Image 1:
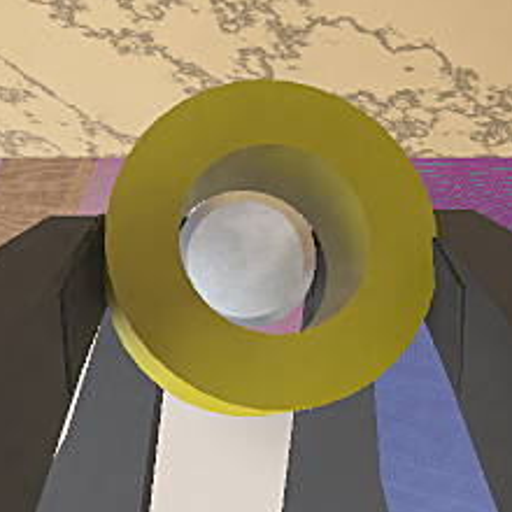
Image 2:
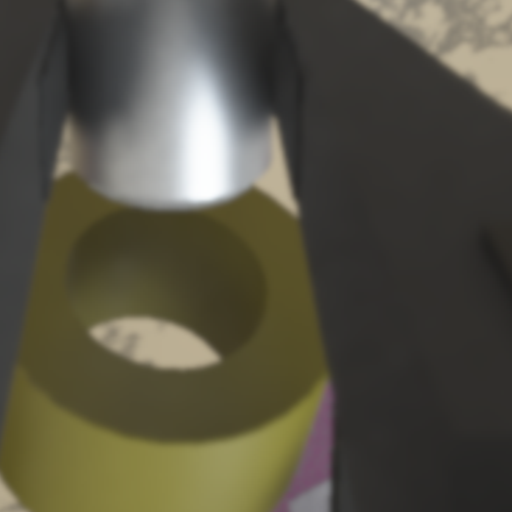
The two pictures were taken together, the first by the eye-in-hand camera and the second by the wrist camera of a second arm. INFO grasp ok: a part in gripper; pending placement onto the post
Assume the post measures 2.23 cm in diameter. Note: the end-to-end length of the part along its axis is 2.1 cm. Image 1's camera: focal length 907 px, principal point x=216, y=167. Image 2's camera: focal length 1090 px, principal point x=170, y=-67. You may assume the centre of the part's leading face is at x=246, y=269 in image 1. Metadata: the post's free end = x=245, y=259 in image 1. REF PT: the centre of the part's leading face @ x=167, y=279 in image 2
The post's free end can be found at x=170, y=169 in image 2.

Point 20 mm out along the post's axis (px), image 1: x=243, y=275
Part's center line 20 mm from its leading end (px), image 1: x=273, y=238
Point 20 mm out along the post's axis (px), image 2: x=170, y=330
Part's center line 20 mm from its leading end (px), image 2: x=145, y=389
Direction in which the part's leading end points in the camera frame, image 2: [0.14, -0.84, -0.52]
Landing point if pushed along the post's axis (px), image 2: x=167, y=169
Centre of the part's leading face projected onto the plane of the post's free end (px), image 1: x=247, y=259

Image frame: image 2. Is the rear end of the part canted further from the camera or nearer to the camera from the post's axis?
Further

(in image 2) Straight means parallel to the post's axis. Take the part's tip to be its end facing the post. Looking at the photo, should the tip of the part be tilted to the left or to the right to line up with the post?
To the left.

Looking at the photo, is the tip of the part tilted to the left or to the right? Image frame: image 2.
To the right.

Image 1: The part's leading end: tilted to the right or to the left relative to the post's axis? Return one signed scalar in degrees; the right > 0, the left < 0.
-9.9
